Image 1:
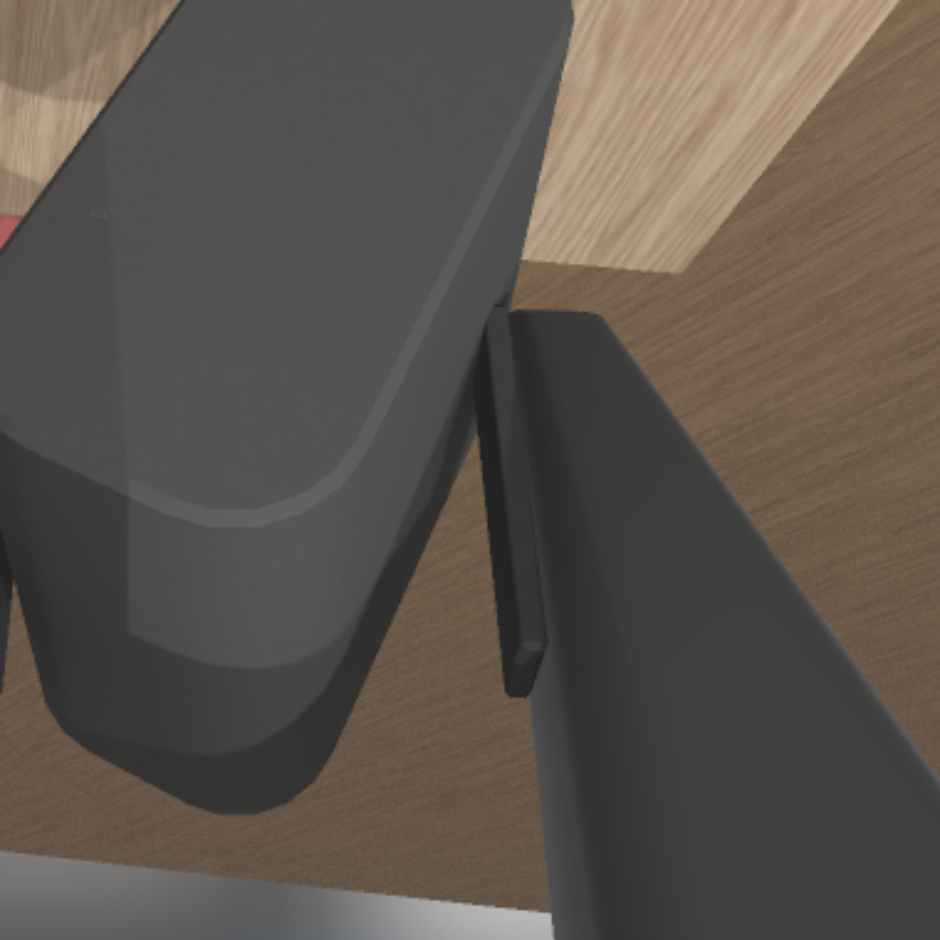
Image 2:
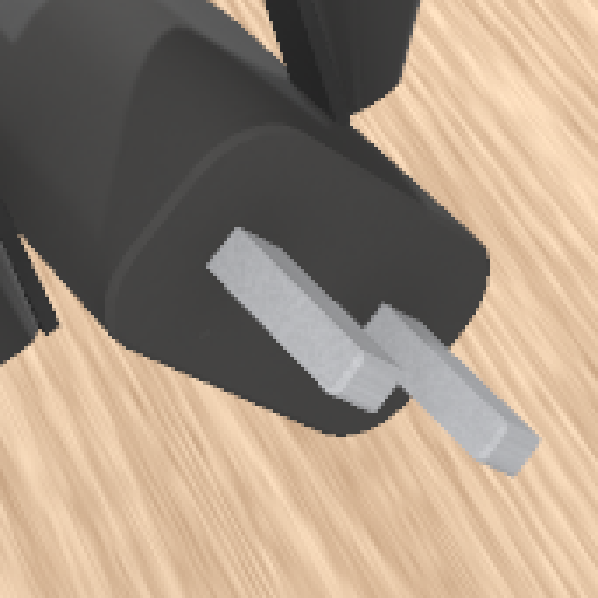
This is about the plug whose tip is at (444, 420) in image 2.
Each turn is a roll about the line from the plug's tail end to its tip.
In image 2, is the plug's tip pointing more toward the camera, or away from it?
toward
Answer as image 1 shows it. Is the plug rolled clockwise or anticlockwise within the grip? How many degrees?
clockwise, 27°
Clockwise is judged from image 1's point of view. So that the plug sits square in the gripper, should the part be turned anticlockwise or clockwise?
anticlockwise
